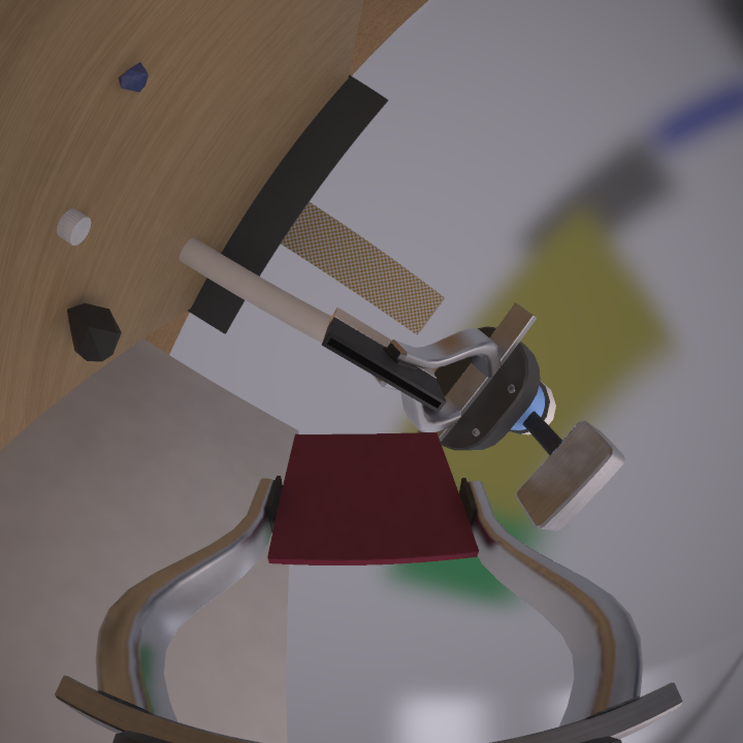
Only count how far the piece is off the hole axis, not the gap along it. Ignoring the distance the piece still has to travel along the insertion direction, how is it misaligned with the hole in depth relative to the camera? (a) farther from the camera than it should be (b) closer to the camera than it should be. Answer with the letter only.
a
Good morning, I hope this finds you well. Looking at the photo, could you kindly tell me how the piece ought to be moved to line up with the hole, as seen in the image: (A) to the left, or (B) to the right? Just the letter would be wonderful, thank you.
B
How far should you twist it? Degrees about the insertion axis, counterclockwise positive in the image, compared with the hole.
-32
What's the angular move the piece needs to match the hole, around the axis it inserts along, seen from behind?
32 degrees clockwise
